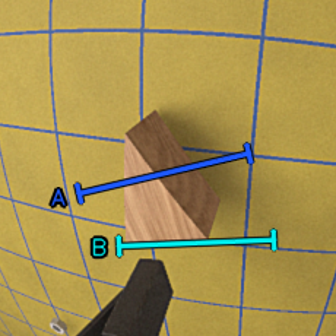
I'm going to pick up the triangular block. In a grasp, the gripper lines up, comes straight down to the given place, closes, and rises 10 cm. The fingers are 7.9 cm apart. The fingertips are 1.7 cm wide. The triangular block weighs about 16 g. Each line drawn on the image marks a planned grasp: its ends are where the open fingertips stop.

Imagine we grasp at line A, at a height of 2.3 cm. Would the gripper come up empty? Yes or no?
No
